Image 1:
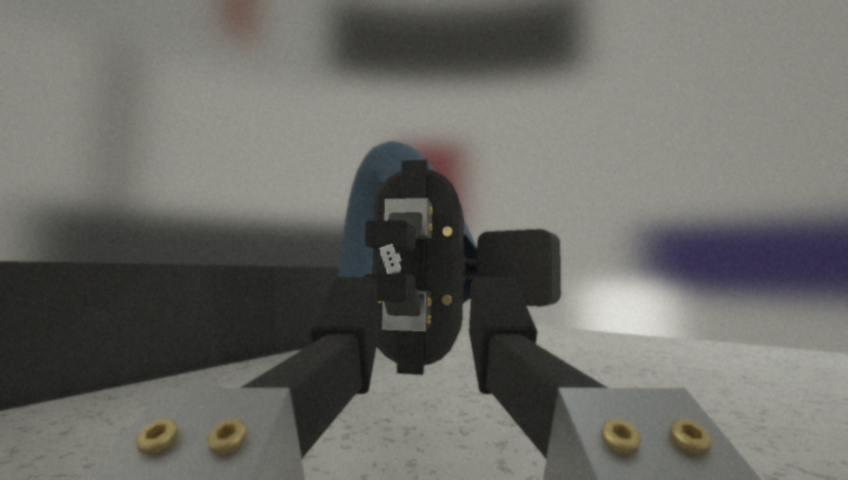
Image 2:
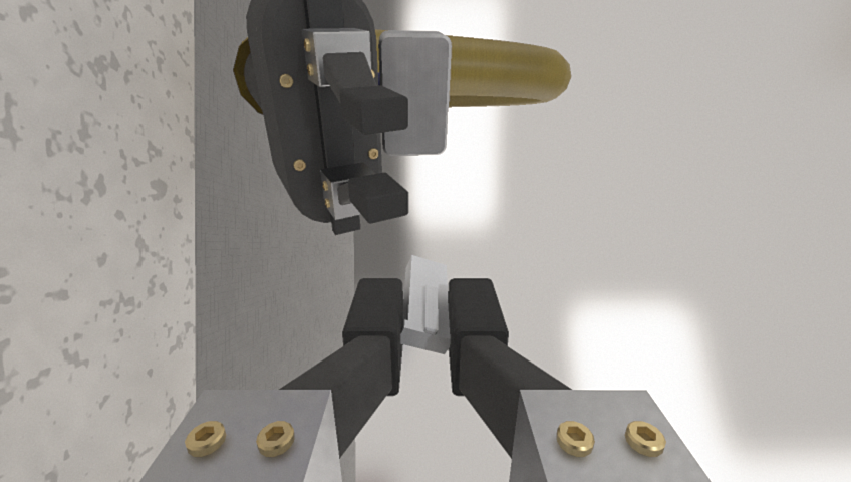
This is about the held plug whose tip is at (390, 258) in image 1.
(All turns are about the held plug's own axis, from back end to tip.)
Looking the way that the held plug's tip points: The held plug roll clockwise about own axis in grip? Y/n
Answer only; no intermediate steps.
Yes
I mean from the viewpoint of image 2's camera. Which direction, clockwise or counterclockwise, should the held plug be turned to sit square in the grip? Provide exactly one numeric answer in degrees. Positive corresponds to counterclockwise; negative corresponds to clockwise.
21
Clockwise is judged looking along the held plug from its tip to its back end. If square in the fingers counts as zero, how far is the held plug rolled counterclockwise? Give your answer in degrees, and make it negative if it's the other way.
21
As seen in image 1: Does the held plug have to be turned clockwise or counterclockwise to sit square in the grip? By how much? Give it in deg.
Clockwise, 21 deg
